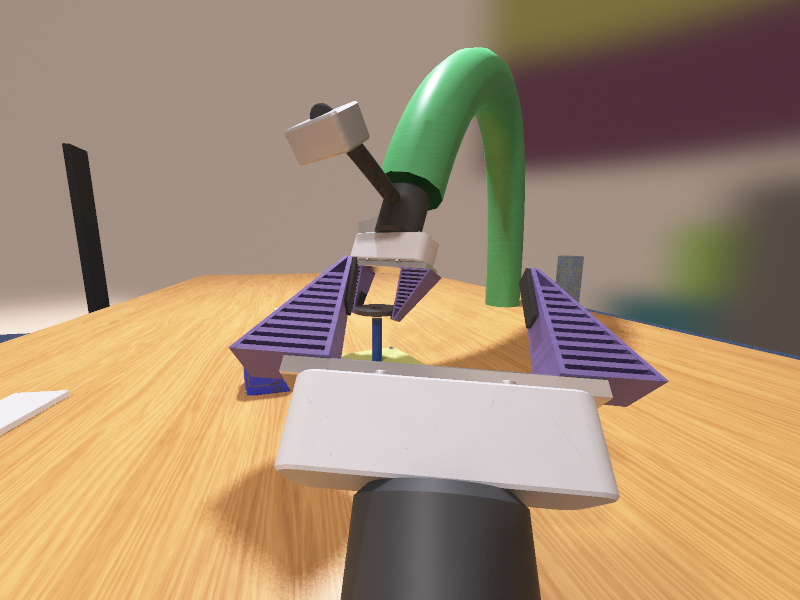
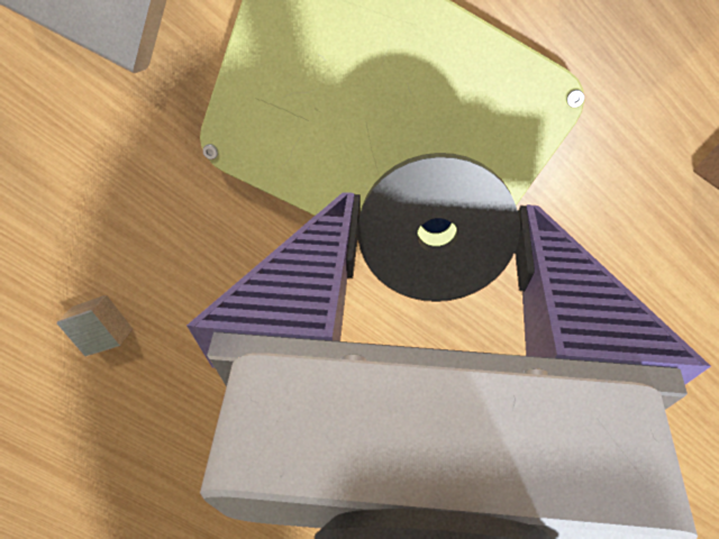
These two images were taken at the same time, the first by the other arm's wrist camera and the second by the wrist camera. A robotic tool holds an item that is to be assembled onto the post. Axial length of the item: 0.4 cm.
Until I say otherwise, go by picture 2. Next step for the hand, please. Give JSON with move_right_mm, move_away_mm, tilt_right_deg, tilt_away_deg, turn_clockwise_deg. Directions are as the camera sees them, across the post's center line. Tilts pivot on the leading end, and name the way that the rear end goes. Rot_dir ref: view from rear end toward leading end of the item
{"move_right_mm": 0.1, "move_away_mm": -0.1, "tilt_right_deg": 0, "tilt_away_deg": 0, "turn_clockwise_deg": 0}
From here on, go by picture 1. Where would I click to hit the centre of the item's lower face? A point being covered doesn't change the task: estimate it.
[377, 312]
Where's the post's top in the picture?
[377, 318]
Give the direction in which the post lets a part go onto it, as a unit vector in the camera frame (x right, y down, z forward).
[-0.01, 0.98, 0.19]
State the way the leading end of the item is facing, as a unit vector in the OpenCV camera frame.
[-0.01, 0.98, 0.19]
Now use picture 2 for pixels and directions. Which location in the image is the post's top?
[436, 219]
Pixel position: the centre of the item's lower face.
[436, 228]
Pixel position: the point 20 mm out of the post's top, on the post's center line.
[440, 255]
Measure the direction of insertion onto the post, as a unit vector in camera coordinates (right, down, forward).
[0.07, -0.51, 0.86]
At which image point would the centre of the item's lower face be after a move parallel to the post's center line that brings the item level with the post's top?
[435, 219]
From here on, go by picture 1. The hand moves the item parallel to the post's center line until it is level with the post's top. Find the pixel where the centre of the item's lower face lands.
[377, 318]
